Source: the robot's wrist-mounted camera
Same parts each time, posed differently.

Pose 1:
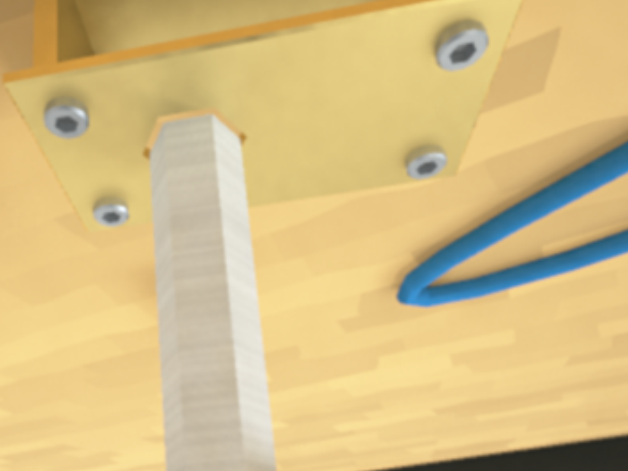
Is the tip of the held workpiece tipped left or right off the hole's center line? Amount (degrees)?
0°
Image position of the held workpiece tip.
(194, 147)
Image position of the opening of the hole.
(194, 146)

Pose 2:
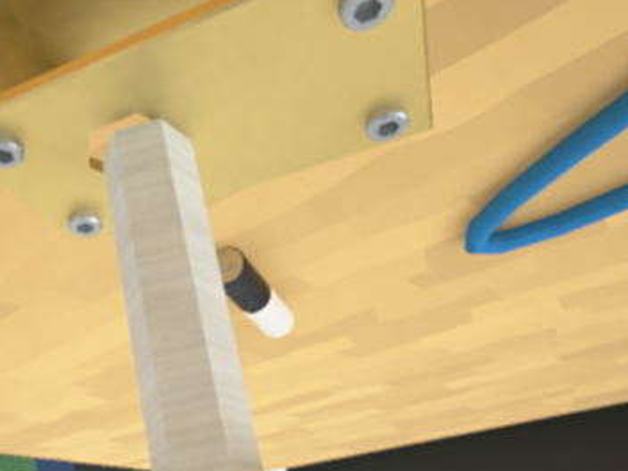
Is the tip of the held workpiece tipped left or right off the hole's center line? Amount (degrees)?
left, 5°
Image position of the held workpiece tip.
(146, 152)
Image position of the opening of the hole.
(135, 151)

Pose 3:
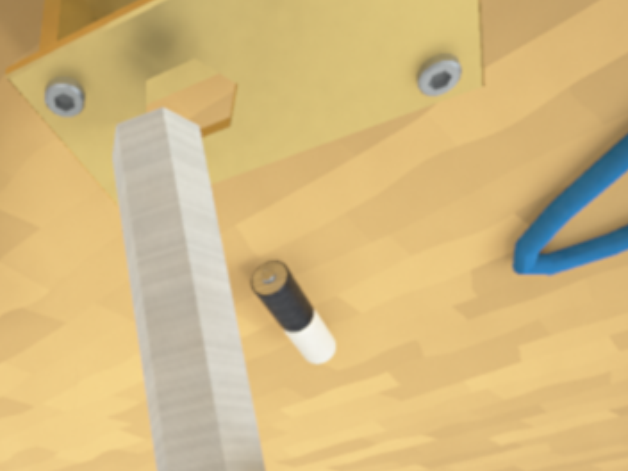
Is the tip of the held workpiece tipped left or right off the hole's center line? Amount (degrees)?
left, 7°
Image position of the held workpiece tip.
(154, 141)
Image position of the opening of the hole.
(190, 104)

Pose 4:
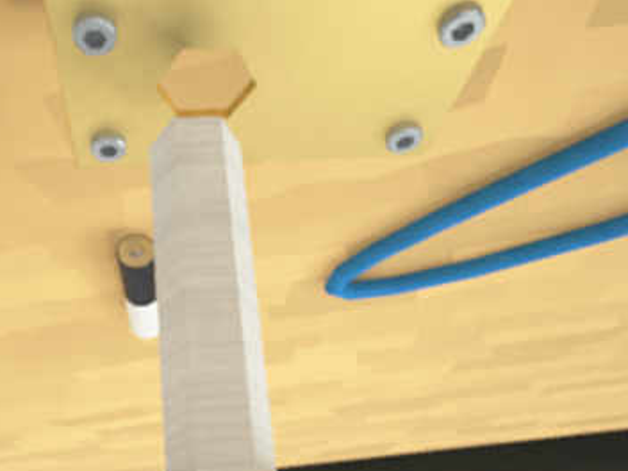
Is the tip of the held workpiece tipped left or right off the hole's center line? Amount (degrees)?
0°
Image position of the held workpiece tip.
(194, 146)
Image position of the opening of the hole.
(206, 86)

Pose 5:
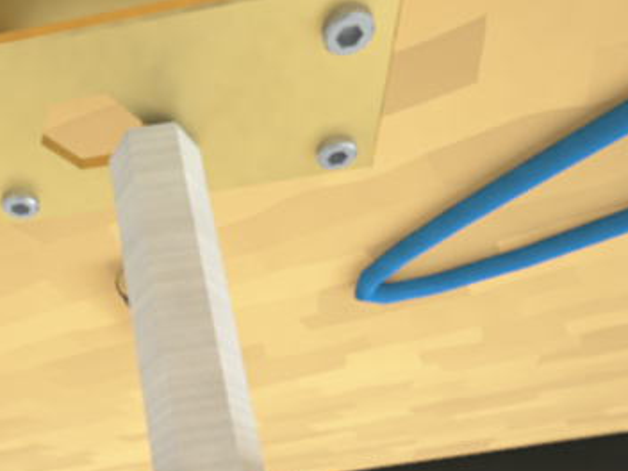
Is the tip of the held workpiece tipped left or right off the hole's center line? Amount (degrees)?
left, 5°
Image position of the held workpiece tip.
(153, 154)
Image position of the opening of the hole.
(92, 135)

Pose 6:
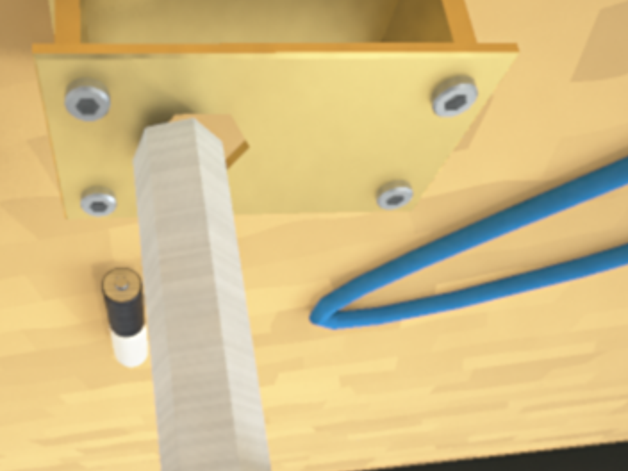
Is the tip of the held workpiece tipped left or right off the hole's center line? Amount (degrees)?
left, 2°
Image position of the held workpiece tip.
(177, 151)
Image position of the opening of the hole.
(199, 148)

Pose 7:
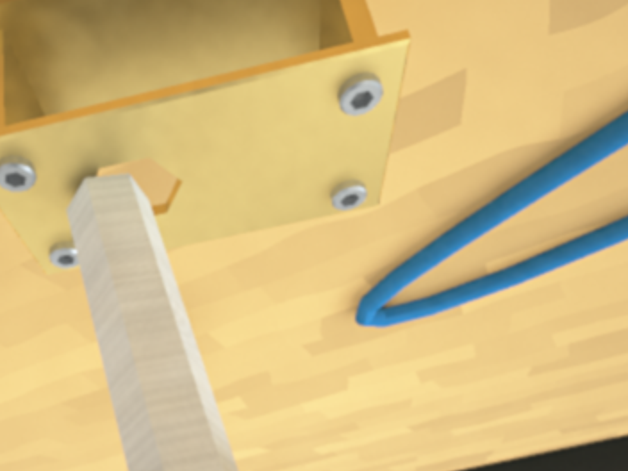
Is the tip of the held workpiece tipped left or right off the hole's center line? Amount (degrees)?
left, 8°
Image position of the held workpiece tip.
(108, 205)
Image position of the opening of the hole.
(135, 192)

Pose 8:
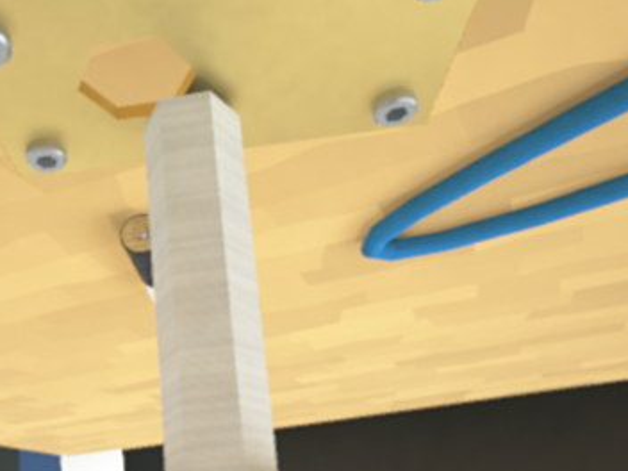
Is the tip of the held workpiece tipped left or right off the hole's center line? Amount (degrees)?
0°
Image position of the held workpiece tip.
(190, 124)
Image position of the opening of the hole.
(136, 81)
